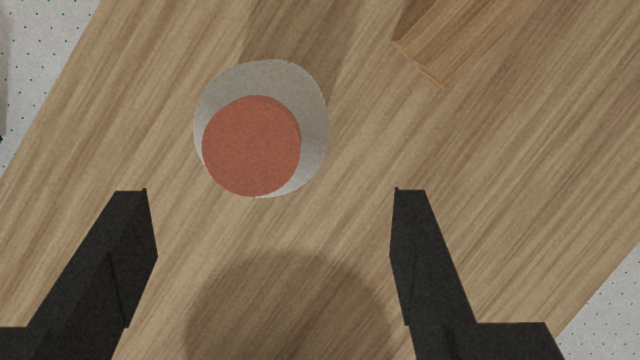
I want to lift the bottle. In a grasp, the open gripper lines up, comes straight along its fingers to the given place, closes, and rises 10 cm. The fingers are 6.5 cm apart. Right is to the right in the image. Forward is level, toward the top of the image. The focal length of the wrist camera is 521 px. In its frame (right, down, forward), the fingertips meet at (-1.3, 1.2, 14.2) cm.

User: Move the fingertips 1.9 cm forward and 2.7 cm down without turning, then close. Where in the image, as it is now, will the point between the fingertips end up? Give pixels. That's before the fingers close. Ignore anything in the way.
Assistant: (276, 139)

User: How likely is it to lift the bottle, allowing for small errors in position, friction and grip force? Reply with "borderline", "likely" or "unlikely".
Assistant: likely
